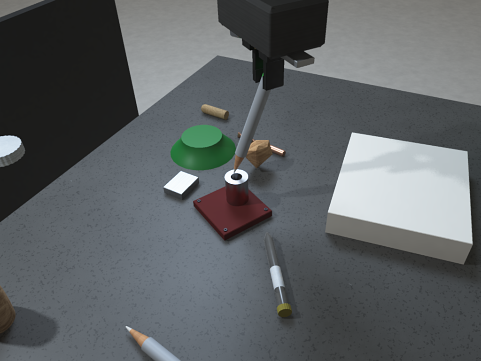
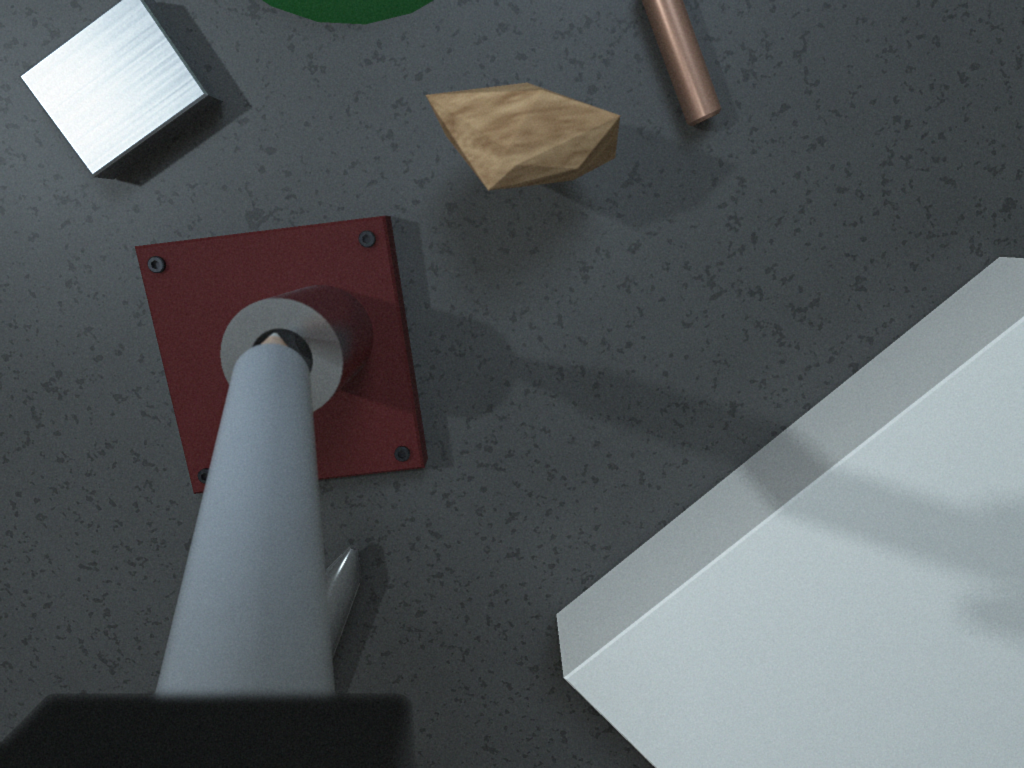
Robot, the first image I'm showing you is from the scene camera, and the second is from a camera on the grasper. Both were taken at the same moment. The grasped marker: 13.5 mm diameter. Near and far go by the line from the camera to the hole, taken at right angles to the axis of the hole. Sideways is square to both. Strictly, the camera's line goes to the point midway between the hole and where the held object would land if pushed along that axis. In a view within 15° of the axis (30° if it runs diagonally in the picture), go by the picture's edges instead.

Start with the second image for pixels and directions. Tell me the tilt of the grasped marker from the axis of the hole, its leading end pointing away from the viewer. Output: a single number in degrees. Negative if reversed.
+12.1

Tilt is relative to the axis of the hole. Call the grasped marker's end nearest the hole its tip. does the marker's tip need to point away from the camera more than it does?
no

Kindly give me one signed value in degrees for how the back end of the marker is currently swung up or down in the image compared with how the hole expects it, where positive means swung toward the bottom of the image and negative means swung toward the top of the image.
+14.1°

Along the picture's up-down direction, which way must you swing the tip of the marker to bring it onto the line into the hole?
Downward
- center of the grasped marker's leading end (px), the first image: (233, 173)
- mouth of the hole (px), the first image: (236, 176)
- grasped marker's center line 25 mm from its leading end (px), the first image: (239, 156)
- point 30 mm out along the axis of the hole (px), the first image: (235, 156)
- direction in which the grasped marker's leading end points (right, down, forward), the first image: [-0.29, 0.75, 0.59]
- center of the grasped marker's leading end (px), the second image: (275, 335)
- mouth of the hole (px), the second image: (281, 359)
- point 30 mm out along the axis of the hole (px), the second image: (227, 390)
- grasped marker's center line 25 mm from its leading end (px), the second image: (272, 371)
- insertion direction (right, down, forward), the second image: [0.00, -0.23, 0.97]
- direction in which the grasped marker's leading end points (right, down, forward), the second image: [-0.29, -0.34, 0.90]
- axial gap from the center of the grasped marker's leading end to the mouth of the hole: 1.7 mm
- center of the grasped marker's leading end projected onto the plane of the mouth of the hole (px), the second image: (277, 334)
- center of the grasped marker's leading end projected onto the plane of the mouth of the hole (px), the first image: (233, 174)
